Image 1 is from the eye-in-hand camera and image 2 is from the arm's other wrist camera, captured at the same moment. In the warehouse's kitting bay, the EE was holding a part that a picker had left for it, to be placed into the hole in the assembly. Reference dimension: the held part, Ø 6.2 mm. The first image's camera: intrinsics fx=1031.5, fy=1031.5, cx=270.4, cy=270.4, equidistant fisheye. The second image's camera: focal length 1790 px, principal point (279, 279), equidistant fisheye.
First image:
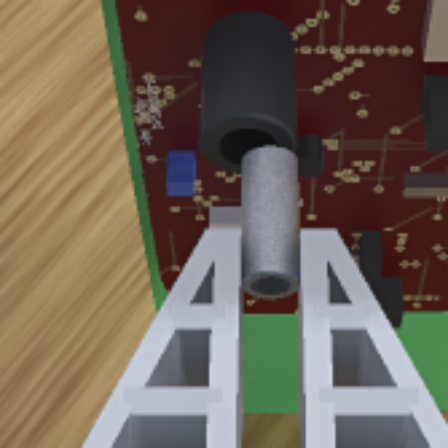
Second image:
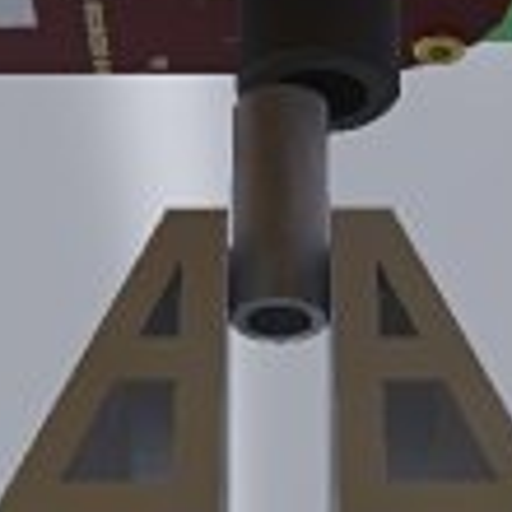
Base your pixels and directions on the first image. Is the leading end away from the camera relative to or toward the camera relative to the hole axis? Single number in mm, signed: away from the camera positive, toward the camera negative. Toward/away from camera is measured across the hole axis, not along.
1

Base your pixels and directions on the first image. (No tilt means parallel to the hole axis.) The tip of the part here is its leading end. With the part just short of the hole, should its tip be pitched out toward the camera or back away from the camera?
Back away from the camera

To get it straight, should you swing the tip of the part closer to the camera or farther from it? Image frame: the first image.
farther

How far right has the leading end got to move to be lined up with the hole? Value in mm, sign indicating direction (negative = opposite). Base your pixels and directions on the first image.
-2
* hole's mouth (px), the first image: (247, 147)
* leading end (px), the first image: (269, 162)
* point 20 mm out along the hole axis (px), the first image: (245, 304)
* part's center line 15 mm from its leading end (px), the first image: (271, 283)
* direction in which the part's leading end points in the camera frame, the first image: [-0.01, -0.88, 0.47]
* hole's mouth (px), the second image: (318, 95)
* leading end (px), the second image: (281, 111)
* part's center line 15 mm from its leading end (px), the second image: (278, 316)
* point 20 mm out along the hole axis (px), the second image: (320, 380)
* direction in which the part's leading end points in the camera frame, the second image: [0.01, -0.87, 0.49]
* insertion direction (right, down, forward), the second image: [0.00, -0.90, 0.43]
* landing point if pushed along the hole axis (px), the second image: (281, 90)
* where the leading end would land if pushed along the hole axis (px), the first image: (269, 151)
